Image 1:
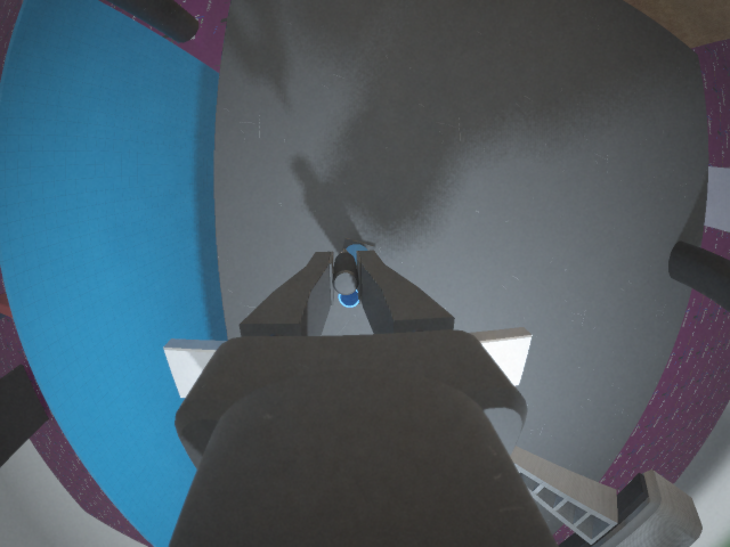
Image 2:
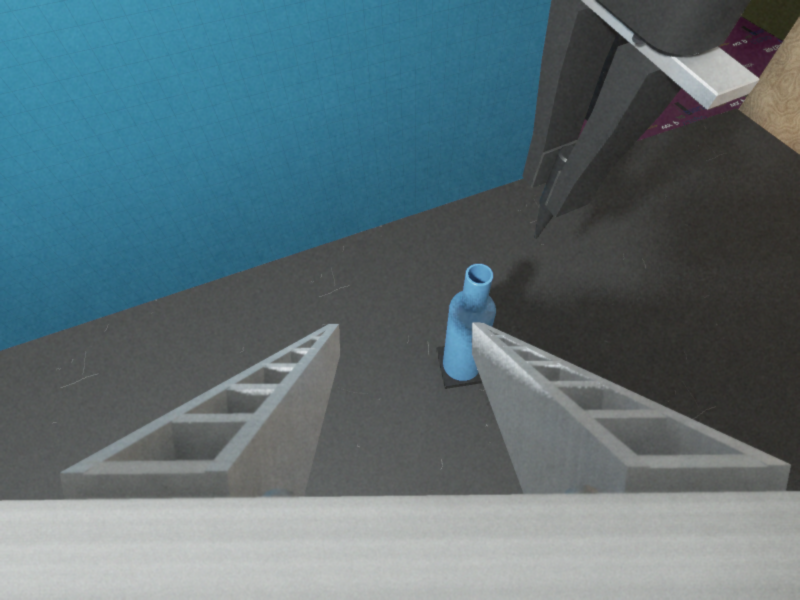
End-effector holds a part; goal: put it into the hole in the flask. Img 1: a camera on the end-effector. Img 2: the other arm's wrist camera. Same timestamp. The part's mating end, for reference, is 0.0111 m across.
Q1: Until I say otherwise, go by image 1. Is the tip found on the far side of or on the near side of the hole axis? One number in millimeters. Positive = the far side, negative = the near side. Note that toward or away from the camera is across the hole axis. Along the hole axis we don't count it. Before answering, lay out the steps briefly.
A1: Image 1: tip at [344, 250], hole at [349, 297]
Image 2: tip at [535, 237], hole at [479, 274]
Let g be the gap along the axis, d the offset away from image 1's camera, and s the offset to the right in image 1
s ≈ -11.4 mm
In image 1 it looks -31.1 mm out along the axis: 0.36 g + 0.93 d + 0.06 s = -31.1
In image 2 it looks 28.9 mm out along the axis: 0.6 g - 0.33 d - 0.73 s = 28.9
Solving: g = 13.4 mm, d = -37.9 mm
Answer: -37.9

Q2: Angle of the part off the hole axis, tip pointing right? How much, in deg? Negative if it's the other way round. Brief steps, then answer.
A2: Tip at [344, 250]
50 mm back along its center line: [345, 271]
If it were straight, that would be at [337, 270]
The difference has a component of 8.1 px right
At about 1.89 px/mm, that's 8.1 / 1.89 = 4.3 mm
Its tail end leans asin(4.3 / 50) = 5° that way, so its tip points left
Answer: -5
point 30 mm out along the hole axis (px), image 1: [346, 313]
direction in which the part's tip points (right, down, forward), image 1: [-0.07, -0.29, 0.95]
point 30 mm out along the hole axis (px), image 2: [485, 243]
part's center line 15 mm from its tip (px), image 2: [542, 222]
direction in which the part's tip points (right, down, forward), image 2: [0.00, 0.48, 0.88]
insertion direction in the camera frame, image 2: [0.03, 0.55, 0.84]
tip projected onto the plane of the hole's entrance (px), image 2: [531, 250]
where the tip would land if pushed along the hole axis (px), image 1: [346, 246]
